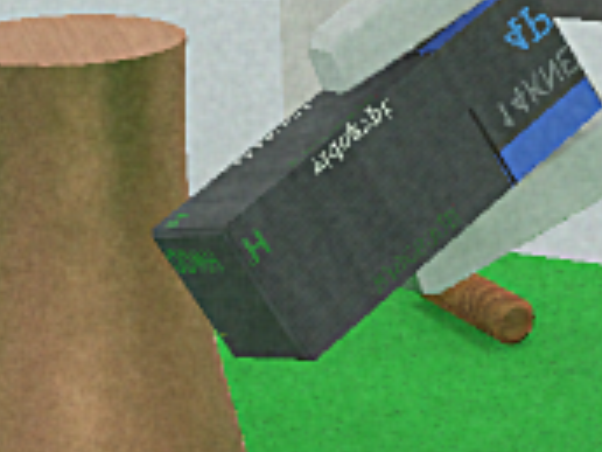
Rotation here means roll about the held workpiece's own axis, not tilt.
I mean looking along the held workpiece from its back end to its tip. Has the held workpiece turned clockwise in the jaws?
Yes
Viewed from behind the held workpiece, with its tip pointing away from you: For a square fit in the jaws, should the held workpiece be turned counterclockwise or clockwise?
Counterclockwise
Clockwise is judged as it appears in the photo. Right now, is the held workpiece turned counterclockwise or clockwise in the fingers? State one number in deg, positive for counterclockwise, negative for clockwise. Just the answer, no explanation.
13
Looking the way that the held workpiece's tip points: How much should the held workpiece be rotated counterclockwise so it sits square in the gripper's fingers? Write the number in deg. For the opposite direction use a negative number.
13
